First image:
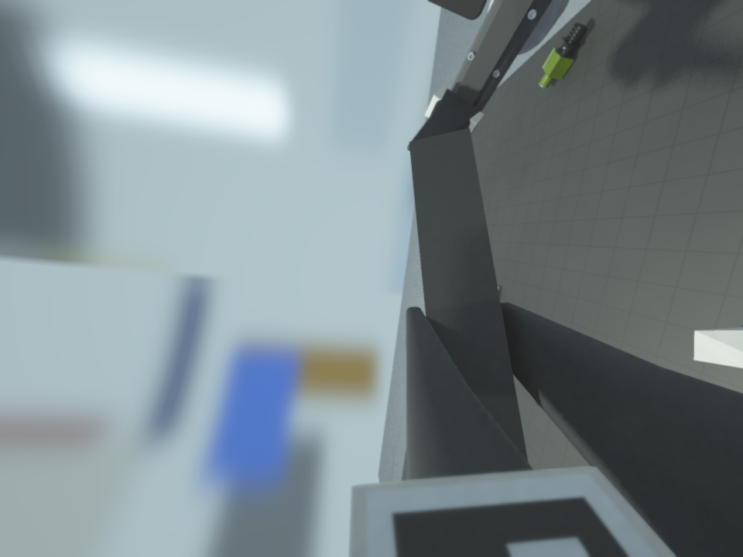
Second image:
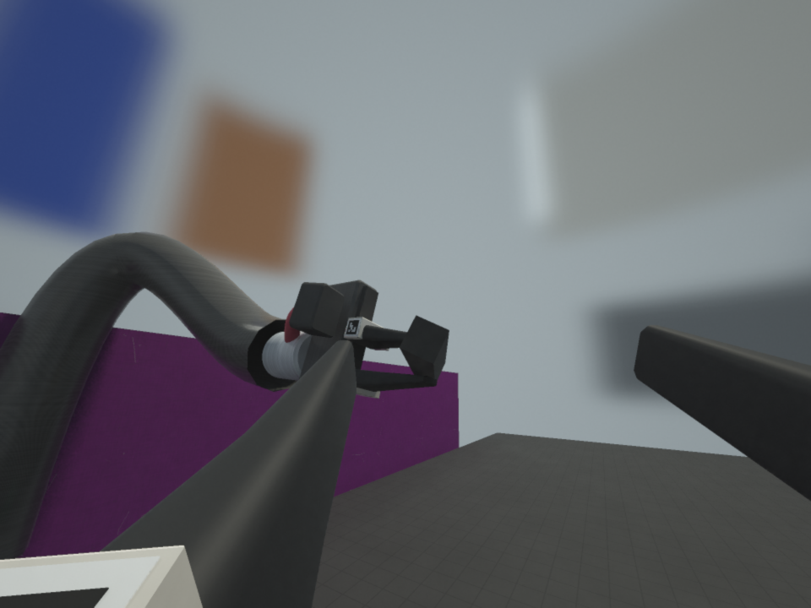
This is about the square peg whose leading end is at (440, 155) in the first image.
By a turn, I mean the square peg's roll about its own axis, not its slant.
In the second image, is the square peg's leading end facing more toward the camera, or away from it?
toward
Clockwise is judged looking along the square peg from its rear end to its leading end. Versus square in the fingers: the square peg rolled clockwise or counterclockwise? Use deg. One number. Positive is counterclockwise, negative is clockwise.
+17
